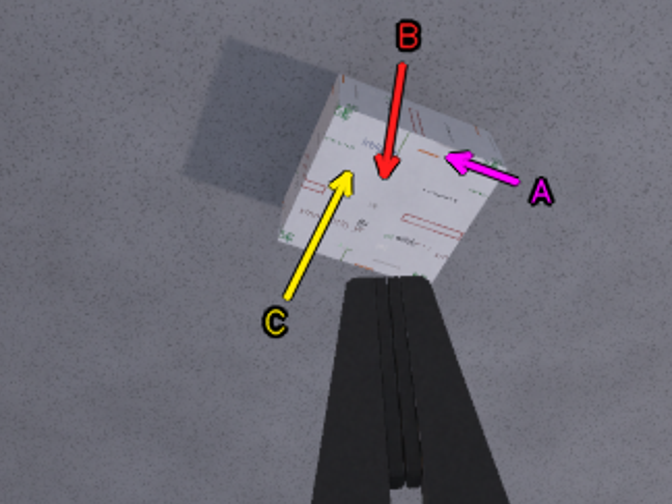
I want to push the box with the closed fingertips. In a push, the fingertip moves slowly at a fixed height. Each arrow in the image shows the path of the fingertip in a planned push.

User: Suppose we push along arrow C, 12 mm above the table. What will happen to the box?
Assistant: It slides, and turns clockwise by about 15° (seen from above).
